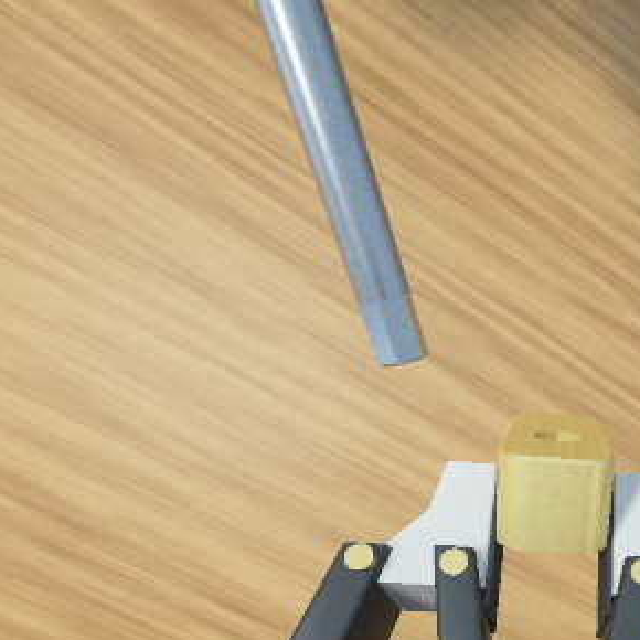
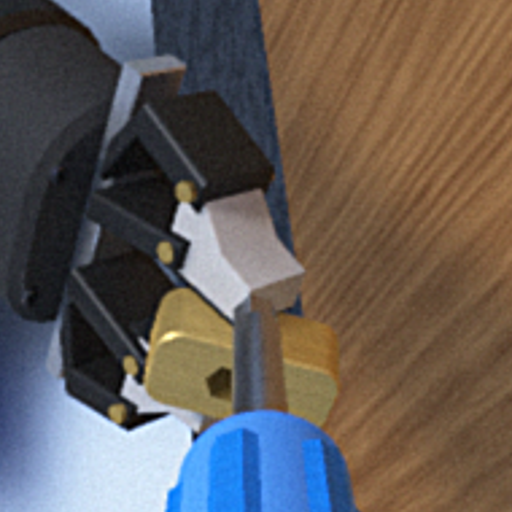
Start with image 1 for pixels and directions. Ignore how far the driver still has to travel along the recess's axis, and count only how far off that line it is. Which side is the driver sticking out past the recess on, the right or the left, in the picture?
left

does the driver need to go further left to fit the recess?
no

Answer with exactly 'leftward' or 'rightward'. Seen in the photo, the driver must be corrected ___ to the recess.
rightward

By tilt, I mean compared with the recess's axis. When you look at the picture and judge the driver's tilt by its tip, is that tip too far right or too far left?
The tip is too far right.
